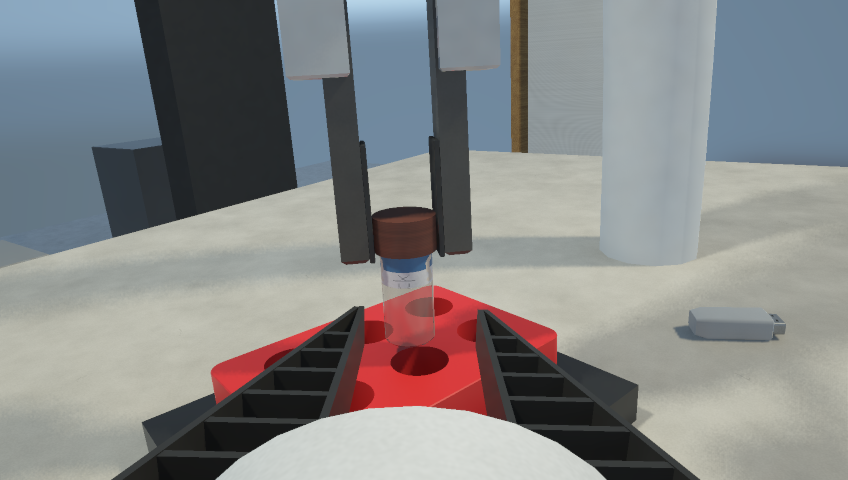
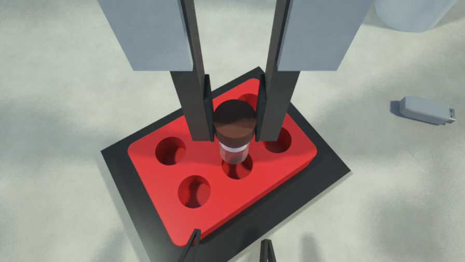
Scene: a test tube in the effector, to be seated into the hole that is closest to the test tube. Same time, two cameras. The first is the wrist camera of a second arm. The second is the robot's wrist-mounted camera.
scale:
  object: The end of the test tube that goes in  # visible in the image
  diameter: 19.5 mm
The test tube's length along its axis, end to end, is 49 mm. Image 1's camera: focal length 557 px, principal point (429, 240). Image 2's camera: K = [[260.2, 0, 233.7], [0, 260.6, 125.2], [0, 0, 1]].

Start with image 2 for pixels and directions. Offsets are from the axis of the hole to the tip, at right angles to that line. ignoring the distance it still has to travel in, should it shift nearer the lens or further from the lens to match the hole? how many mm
nearer the lens, 6.8 mm
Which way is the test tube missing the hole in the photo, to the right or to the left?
It's missing it to the left.
